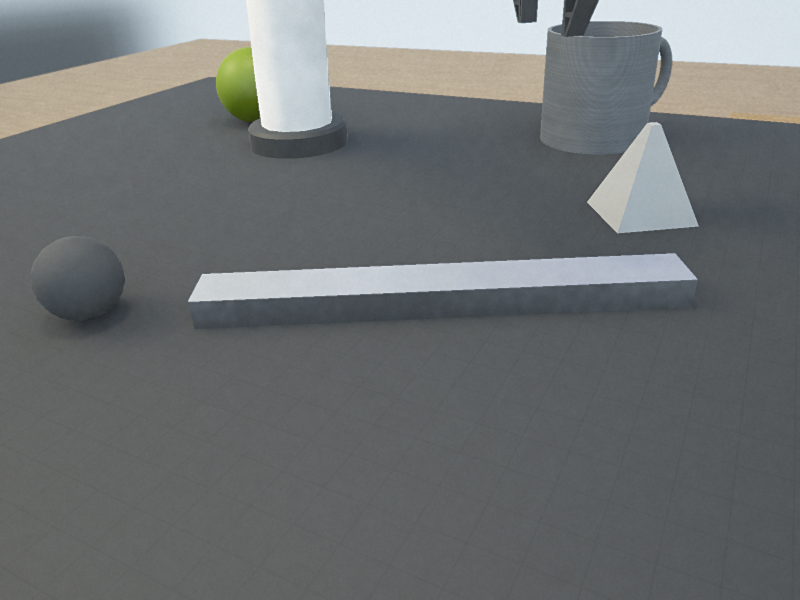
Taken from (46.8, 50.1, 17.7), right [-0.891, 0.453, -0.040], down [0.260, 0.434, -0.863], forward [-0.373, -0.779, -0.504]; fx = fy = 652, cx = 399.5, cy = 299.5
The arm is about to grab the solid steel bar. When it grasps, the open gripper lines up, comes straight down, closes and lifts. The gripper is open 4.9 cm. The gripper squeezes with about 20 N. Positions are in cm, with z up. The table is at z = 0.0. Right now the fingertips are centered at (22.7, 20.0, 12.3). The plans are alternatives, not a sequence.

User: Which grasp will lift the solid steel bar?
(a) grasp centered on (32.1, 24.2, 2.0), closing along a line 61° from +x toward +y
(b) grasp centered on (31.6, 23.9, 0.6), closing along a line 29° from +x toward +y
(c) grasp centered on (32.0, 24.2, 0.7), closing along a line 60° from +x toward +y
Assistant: (c)

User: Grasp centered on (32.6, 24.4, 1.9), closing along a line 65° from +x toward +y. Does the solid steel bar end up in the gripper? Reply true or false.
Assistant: false

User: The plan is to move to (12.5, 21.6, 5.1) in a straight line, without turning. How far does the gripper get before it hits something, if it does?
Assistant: All the way

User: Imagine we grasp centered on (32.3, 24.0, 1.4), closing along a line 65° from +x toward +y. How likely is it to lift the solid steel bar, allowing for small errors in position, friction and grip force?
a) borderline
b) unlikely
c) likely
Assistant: a
